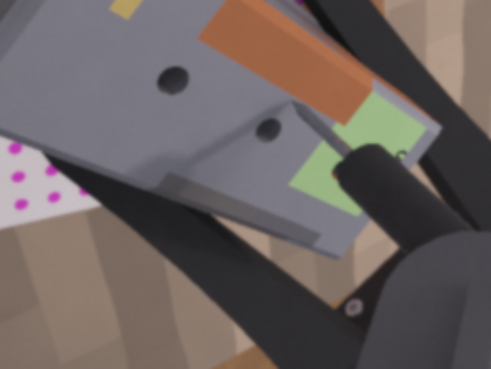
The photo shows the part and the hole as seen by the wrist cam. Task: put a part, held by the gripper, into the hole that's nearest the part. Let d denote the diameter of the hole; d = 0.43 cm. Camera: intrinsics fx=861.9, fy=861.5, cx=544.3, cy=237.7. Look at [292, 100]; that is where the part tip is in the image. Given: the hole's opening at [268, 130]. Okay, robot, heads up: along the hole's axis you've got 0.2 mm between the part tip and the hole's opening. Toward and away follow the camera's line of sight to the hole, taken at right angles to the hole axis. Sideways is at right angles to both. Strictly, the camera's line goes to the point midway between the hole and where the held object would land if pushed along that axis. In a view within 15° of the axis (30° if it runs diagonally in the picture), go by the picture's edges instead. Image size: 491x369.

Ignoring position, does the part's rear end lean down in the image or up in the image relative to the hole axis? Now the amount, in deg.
0°
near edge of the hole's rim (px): [260, 123]
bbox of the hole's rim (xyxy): [255, 118, 281, 143]
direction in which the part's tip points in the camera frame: [-0.66, -0.58, 0.47]
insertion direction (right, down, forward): [-0.66, -0.58, 0.47]
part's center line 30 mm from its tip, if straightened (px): [413, 216]
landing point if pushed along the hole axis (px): [291, 100]
